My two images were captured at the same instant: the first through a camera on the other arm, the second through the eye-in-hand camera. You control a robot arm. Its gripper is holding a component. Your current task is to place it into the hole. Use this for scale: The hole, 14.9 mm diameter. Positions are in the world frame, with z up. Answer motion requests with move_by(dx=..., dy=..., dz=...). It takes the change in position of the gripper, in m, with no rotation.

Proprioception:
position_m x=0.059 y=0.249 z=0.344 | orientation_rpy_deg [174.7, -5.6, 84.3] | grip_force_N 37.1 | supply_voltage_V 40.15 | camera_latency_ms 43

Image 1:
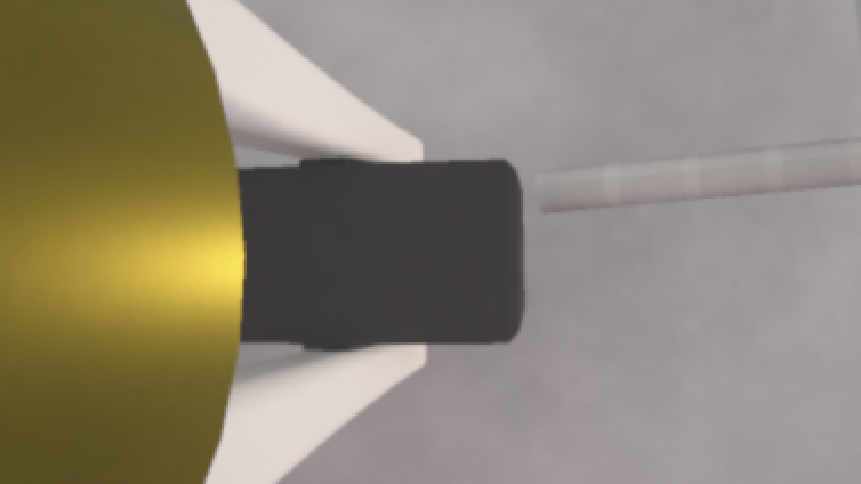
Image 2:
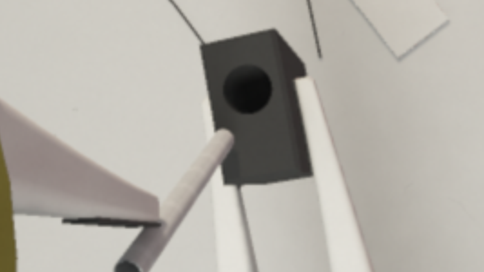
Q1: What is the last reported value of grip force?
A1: 37.1 N
